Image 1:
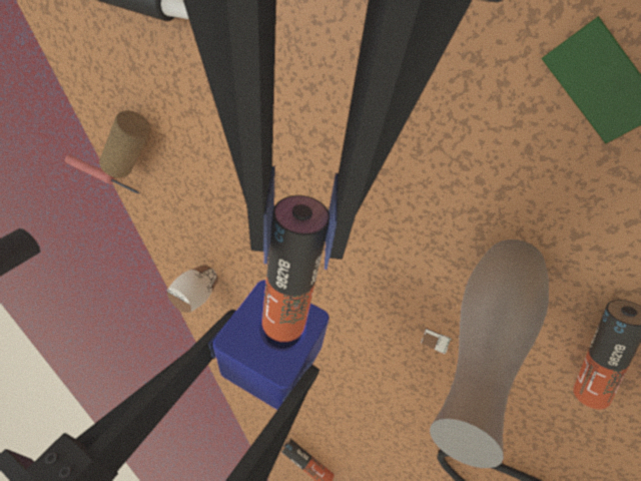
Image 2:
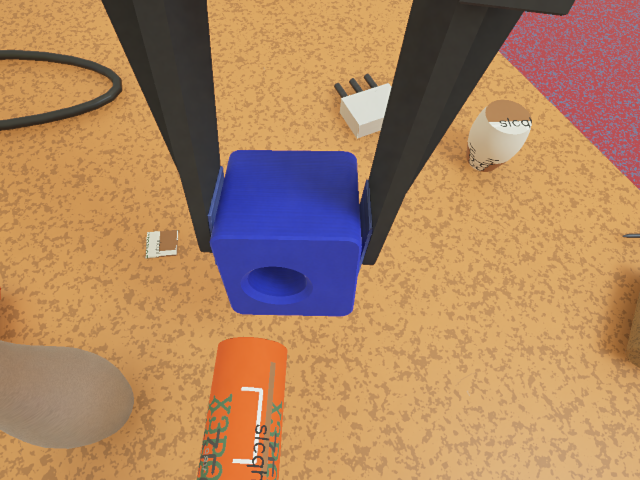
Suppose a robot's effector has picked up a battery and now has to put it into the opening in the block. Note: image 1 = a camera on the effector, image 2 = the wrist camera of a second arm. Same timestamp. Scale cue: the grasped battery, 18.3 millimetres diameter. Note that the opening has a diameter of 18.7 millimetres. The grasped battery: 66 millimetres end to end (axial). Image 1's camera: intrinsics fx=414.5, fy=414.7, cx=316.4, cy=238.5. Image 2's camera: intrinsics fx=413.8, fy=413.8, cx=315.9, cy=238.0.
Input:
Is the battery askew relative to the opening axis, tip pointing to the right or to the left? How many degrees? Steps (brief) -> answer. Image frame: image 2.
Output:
Tip at [253, 347]
20 mm back along its center line: [243, 429]
If it were straight, that would be at [243, 428]
The difference has a component of 0.7 px to the right
At about 4.25 px/mm, that's 0.7 / 4.25 = 0.2 mm
Its tail end leans asin(0.2 / 20) = 1° that way, so its tip points to the left
Answer: left, 1°
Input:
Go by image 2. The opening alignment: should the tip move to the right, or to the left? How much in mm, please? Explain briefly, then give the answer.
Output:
Tip at [253, 347], opening at [276, 286]
Gap along the axis ≈ 23.2 mm
Pushed straight in, it lands at [262, 274]
Its miss has a component of 16.0 px to the left
Scale that way ≈ 3.28 px/mm
Offset = 16.0 / 3.28 = 4.9 mm
Answer: right, 4.9 mm
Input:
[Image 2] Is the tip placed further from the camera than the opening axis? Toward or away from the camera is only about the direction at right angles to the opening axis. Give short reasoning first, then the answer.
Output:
Image 2: tip at [253, 347], opening at [276, 286]
Image 1: tip at [283, 322], opening at [283, 328]
Let g be the gap along the axis, d the offset away from image 2's camera, and s the offset to the right in image 2
s ≈ -4.9 mm
In image 2 it looks 16.4 mm out along the axis: 0.86 g + 0.51 d + 0.01 s = 16.4
In image 1 it looks 0.1 mm across the axis (right is positive): 0.59 d - 0.81 s = 0.1
Solving: g = 23.0 mm, d = -6.6 mm
Answer: no
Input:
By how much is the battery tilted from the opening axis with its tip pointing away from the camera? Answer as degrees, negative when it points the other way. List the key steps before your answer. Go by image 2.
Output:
Tip at [253, 347]
20 mm back along its center line: [243, 429]
If it were straight, that would be at [243, 428]
The difference has a component of 2.0 px further from the camera
At about 1.03 px/mm, that's 2.0 / 1.03 = 1.9 mm
Its tail end leans asin(1.9 / 20) = 5° that way, so its tip points nearer to the camera
Answer: -5
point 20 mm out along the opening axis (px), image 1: [284, 308]
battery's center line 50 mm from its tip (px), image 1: [296, 245]
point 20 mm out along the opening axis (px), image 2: [271, 347]
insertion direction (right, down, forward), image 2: [0.02, -0.79, 0.61]
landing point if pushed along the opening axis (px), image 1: [282, 344]
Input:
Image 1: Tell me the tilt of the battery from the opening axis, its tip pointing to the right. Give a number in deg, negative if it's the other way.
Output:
-3
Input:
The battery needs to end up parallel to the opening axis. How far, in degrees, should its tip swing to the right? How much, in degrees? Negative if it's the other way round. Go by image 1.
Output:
3
